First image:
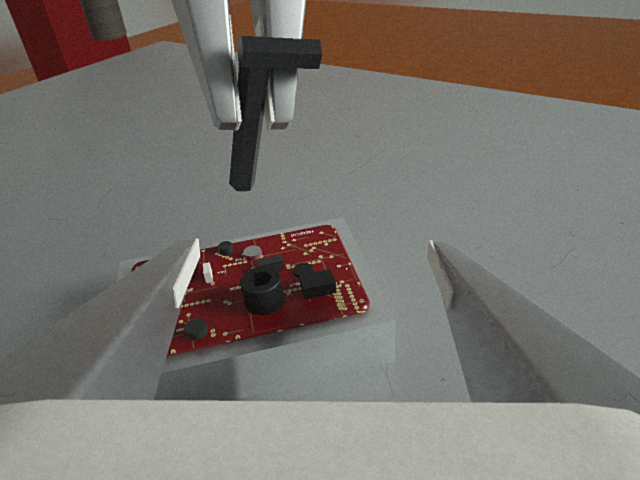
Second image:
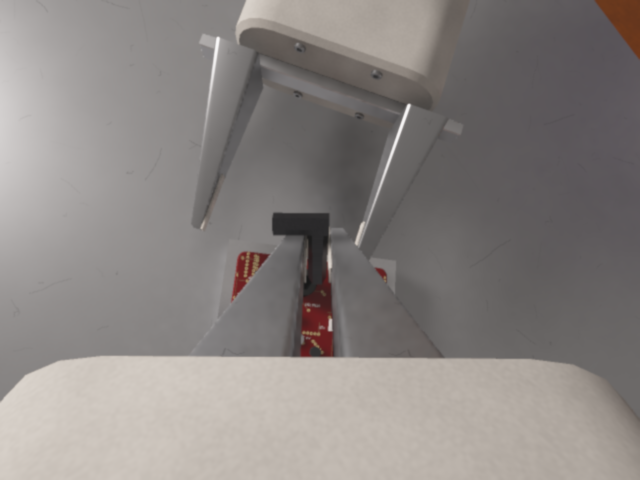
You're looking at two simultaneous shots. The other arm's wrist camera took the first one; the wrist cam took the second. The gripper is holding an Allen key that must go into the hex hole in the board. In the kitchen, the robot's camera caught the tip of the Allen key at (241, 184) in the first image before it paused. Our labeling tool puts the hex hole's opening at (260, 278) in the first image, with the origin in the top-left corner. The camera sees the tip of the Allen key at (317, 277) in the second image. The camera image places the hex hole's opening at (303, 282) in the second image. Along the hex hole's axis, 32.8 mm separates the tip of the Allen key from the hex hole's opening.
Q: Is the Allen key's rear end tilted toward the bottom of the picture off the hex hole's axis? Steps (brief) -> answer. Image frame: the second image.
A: Tip at (317, 277)
30 mm back along its center line: (317, 240)
If it were straight, that would be at (335, 267)
The difference has a component of 27.2 px toward the top of the picture
At about 2.96 px/mm, that's 27.2 / 2.96 = 9.2 mm
Its rear end leans asin(9.2 / 30) = 18° that way, so its tip points toward the bottom of the picture
Answer: no
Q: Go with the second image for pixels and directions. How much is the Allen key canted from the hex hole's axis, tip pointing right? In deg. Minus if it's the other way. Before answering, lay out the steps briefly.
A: Tip at (317, 277)
30 mm back along its center line: (317, 240)
If it were straight, that would be at (335, 267)
The difference has a component of 16.7 px left
At about 2.93 px/mm, that's 16.7 / 2.93 = 5.7 mm
Its rear end leans asin(5.7 / 30) = 11° that way, so its tip points right
Answer: 11
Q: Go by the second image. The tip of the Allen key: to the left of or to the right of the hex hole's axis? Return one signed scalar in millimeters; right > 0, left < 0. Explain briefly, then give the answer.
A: Tip at (317, 277), hex hole at (303, 282)
Gap along the axis ≈ 32.8 mm
Pushed straight in, it lands at (303, 285)
Its miss has a component of 0.5 px left
Scale that way ≈ 2.07 px/mm
Offset = 0.5 / 2.07 = 0.2 mm
Answer: -0.2
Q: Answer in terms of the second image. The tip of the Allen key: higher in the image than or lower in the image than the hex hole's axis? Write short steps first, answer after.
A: Tip at (317, 277), hex hole at (303, 282)
Gap along the axis ≈ 32.8 mm
Pushed straight in, it lands at (303, 285)
Its miss has a component of 3.5 px toward the bottom of the picture
Scale that way ≈ 2.11 px/mm
Offset = 3.5 / 2.11 = 1.7 mm
Answer: lower
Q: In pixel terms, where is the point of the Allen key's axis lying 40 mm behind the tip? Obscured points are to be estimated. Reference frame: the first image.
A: (256, 52)
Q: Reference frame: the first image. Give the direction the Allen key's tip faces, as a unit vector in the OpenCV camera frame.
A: [-0.19, 0.63, 0.75]
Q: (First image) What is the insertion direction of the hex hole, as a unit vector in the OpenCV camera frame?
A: [0.09, 0.80, 0.59]
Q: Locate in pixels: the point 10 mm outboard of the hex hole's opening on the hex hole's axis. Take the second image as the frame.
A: (307, 279)
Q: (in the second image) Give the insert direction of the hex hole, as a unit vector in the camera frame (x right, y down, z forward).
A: [-0.21, 0.23, 0.95]
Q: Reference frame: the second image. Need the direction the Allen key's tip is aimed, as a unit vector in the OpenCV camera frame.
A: [-0.01, 0.52, 0.86]
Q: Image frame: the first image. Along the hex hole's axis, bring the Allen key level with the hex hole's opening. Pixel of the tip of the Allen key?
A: (259, 275)
